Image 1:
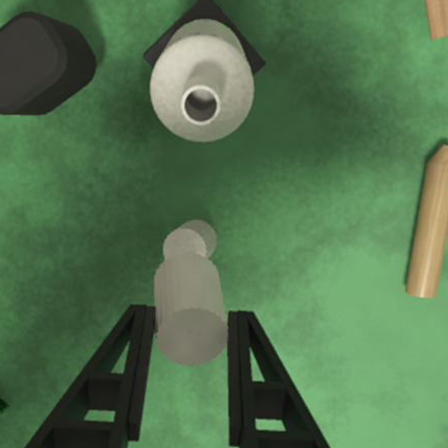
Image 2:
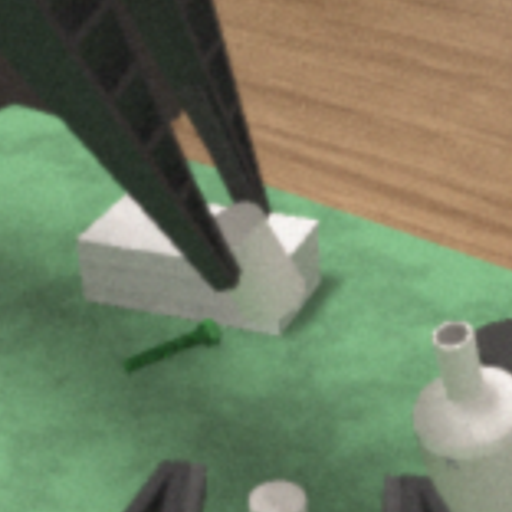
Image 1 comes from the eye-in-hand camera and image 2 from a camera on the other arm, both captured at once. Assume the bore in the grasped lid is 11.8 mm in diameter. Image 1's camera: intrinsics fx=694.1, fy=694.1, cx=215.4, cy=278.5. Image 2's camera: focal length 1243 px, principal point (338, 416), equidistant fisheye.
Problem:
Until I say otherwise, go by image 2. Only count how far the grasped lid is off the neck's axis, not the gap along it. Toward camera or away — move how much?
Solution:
18.7 mm toward the camera.
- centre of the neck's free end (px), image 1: (200, 105)
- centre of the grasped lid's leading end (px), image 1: (186, 280)
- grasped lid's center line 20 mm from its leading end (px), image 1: (191, 325)
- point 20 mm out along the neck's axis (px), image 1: (199, 120)
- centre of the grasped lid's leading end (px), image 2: (274, 297)
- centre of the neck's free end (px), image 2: (452, 334)
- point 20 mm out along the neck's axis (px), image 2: (436, 270)
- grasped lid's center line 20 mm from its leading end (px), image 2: (237, 240)
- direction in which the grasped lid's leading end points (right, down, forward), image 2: [0.40, 0.62, 0.67]
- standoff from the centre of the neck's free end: 11.9 mm
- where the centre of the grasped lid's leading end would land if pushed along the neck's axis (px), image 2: (286, 333)
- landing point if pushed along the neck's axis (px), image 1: (188, 262)
